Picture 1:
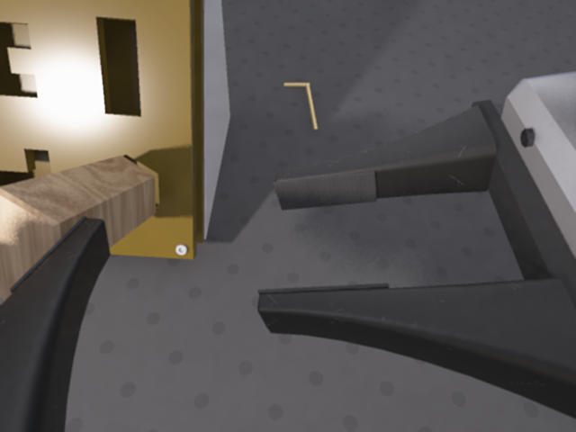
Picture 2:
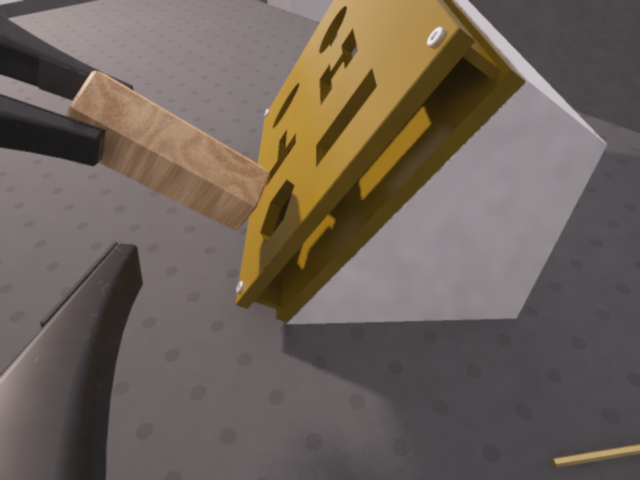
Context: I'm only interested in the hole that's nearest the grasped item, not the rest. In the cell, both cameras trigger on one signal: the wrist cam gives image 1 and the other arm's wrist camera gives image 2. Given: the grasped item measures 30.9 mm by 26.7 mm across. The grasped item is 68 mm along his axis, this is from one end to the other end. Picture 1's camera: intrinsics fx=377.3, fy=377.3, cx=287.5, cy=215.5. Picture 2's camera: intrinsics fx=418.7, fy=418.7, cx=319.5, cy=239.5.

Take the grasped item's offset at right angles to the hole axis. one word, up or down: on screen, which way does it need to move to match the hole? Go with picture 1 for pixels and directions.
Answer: down
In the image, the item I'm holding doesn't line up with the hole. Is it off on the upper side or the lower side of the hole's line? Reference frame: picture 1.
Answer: upper
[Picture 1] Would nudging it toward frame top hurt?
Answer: Yes
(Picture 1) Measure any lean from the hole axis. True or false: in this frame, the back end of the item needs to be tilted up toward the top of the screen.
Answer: False
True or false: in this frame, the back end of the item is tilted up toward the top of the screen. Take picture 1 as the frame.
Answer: True
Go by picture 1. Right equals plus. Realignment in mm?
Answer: -3.5 mm
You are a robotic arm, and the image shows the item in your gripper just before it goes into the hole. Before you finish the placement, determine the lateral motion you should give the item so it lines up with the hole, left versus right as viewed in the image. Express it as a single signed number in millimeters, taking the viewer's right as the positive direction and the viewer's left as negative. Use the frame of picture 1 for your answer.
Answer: -3.5 mm
